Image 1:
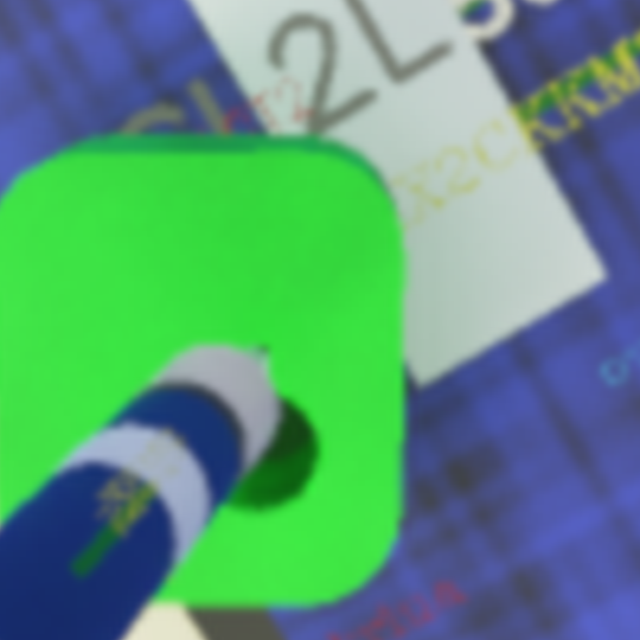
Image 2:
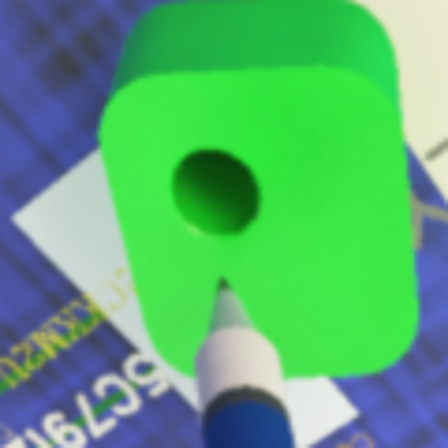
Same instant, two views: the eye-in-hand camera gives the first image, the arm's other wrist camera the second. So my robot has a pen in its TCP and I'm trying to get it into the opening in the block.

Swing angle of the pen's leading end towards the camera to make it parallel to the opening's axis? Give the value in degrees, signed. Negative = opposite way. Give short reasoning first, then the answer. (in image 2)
Leading end at [222, 280]
30 mm back along its center line: [241, 397]
If it were straight, that would be at [207, 409]
The difference has a component of 17.0 px closer to the camera
At about 7.65 px/mm, that's 17.0 / 7.65 = 2.2 mm
Its rear end leans asin(2.2 / 30) = 4° that way, so its leading end points farther from the camera
Answer: 4
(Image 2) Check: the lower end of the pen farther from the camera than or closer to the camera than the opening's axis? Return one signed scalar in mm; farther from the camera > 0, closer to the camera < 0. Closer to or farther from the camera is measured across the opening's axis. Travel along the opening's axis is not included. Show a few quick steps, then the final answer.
Leading end at [222, 280], opening at [215, 194]
Gap along the axis ≈ 3.3 mm
Pushed straight in, it lands at [224, 268]
Its miss has a component of 70.0 px farther from the camera
Scale that way ≈ 7.51 px/mm
Offset = 70.0 / 7.51 = 9.3 mm
Answer: 9.3
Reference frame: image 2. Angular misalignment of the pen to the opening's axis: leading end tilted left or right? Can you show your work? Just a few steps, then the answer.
Leading end at [222, 280]
30 mm back along its center line: [241, 397]
If it were straight, that would be at [207, 409]
The difference has a component of 32.4 px right
At about 9.12 px/mm, that's 32.4 / 9.12 = 3.6 mm
Its rear end leans asin(3.6 / 30) = 7° that way, so its leading end points left
Answer: left
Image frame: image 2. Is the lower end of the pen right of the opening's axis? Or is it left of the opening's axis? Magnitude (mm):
2.3 mm right
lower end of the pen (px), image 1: [264, 351]
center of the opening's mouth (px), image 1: [258, 451]
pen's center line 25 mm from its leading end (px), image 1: [210, 413]
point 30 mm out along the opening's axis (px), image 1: [244, 530]
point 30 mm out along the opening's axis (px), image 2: [198, 316]
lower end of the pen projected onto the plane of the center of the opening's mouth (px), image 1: [265, 345]
